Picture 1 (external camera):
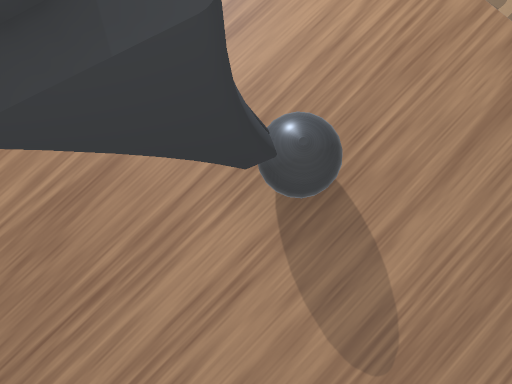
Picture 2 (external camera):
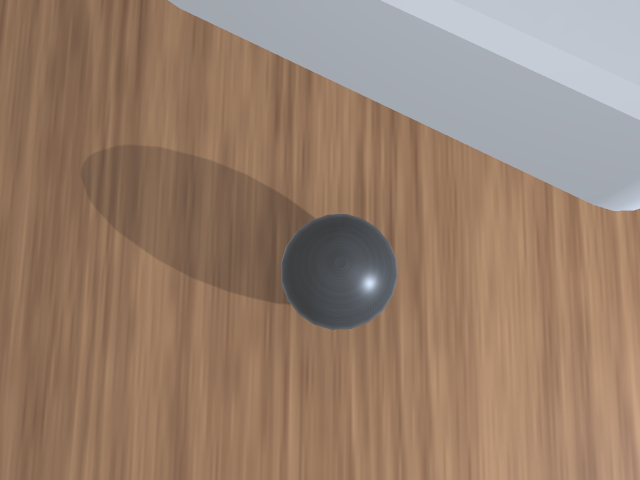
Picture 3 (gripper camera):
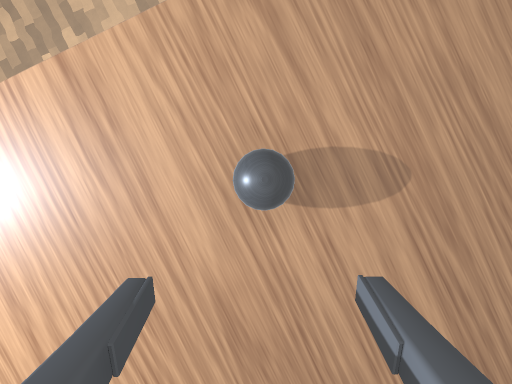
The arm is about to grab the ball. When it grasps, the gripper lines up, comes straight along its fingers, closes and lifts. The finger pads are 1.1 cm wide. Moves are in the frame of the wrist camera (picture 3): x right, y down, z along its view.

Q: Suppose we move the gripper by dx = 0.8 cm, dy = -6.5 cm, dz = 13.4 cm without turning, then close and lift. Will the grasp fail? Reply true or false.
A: true
